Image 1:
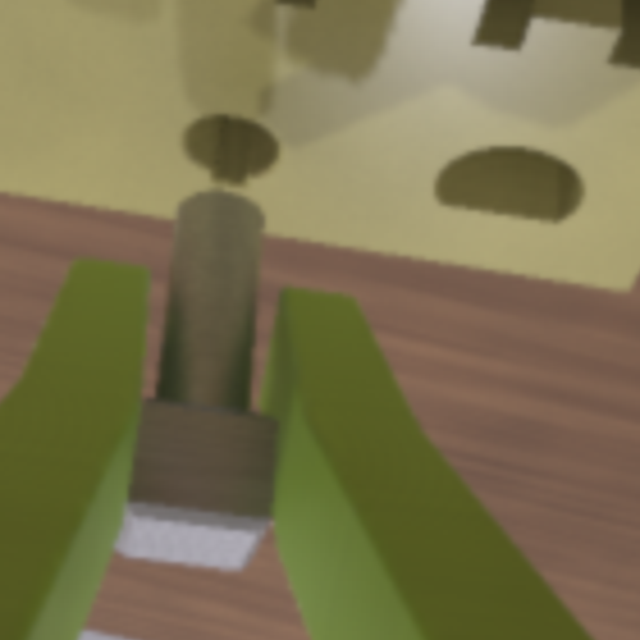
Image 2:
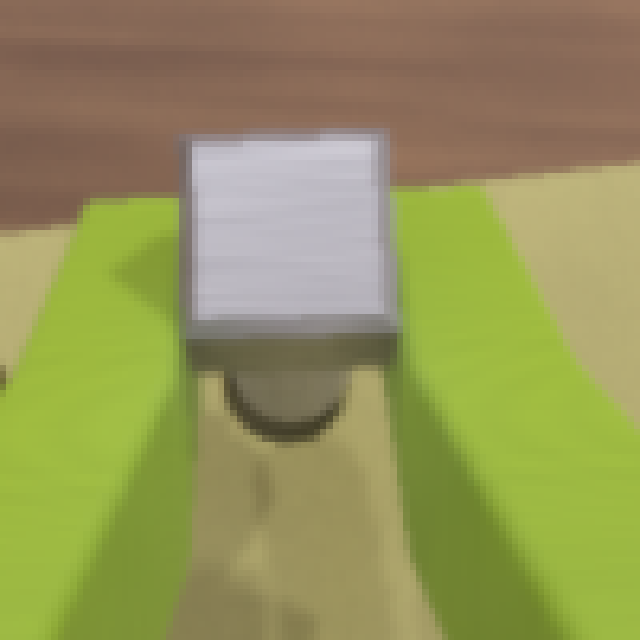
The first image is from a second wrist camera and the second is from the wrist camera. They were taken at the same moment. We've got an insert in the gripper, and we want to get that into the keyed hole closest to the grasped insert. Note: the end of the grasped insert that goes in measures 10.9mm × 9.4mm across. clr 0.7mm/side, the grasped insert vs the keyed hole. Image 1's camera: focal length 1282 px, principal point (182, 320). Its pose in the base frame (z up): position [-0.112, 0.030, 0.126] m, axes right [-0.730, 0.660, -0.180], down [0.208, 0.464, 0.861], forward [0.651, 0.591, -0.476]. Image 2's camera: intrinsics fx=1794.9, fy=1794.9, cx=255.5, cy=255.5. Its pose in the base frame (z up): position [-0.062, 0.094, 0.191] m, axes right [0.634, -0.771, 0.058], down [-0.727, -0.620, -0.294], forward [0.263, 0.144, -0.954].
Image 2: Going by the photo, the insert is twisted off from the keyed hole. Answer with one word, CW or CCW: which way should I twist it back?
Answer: CCW
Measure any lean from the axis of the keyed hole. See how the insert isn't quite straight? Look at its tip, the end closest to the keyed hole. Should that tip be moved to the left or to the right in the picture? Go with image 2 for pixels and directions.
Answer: Left
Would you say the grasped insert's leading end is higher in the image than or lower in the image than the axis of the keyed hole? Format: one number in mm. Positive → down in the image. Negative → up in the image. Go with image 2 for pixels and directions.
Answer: 0.8
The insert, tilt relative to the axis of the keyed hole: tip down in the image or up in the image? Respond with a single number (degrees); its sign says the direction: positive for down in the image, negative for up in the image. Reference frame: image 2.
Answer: -0.4
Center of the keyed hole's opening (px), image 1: (231, 148)
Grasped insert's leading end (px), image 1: (220, 214)
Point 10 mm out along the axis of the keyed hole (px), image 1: (216, 223)
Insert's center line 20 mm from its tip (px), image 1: (204, 384)
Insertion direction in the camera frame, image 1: [0.18, -0.86, 0.48]
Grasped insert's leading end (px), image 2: (291, 364)
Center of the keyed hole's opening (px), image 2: (285, 381)
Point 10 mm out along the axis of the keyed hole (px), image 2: (294, 353)
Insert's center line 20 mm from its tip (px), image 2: (289, 298)
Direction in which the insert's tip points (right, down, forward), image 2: [0.03, 0.29, 0.96]
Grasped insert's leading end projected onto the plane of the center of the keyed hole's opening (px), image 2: (283, 390)
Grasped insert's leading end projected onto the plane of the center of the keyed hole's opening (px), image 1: (234, 144)
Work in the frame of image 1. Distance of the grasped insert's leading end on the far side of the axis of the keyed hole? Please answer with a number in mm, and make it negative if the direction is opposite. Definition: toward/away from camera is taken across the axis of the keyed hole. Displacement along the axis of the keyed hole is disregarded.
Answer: -0.8
